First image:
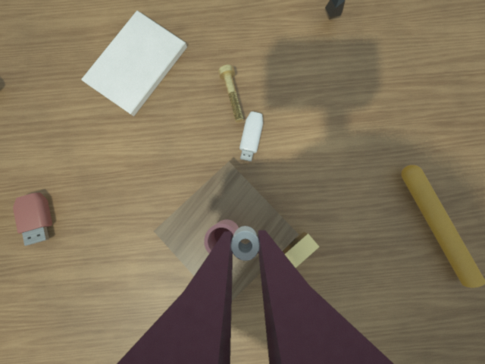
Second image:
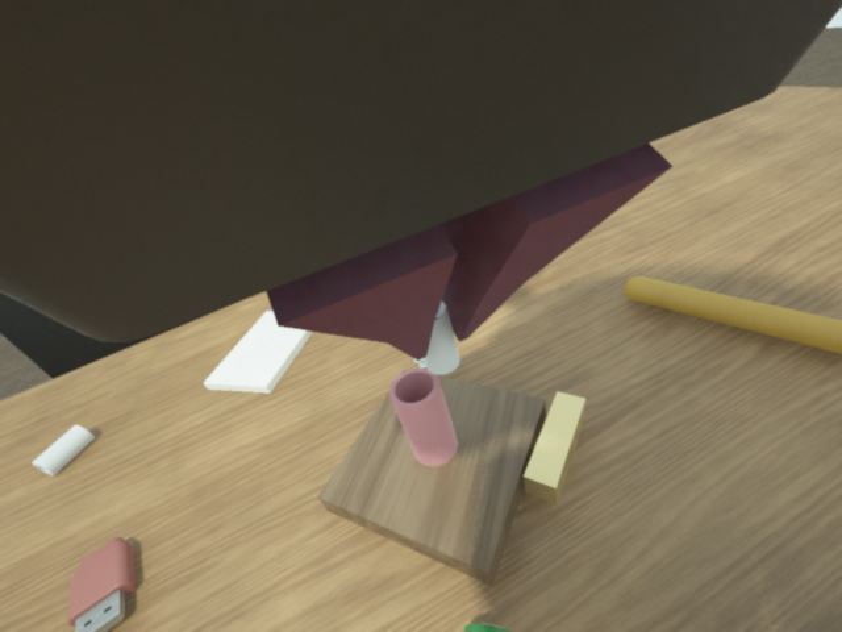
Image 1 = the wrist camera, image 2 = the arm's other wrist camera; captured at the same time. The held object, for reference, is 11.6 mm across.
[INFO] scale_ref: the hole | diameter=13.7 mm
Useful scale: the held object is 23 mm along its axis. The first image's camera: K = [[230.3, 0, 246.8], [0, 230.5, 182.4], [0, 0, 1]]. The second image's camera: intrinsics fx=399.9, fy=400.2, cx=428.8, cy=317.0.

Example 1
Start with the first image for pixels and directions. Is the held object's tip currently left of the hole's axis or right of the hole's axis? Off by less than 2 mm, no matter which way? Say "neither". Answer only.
right
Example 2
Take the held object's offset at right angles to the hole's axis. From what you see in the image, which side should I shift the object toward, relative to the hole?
The left
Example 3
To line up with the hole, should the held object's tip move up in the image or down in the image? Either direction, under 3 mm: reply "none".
none
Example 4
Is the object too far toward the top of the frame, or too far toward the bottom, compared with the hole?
Too far toward the top
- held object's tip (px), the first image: [245, 237]
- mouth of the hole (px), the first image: [221, 241]
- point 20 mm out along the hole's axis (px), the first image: [216, 248]
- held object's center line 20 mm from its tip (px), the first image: [245, 244]
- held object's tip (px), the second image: [443, 362]
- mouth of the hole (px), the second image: [414, 386]
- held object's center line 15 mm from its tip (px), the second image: [433, 328]
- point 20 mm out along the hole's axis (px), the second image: [398, 342]
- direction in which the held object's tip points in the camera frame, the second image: [0.22, 0.77, 0.59]
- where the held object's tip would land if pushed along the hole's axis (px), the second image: [445, 369]
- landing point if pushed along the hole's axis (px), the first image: [245, 237]
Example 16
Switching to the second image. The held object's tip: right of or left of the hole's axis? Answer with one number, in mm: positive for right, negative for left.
11.8
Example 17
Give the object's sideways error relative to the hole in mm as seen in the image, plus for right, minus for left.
+11.8 mm
